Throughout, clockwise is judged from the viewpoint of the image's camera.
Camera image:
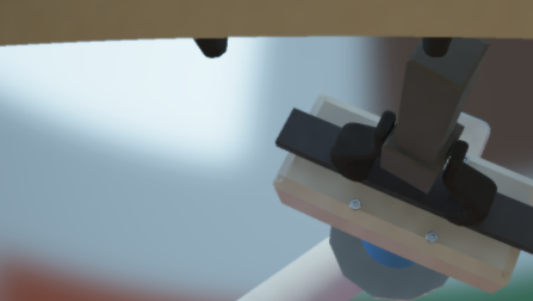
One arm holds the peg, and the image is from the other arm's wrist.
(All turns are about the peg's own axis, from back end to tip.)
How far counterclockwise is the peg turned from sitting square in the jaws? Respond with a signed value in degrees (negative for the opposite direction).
-7
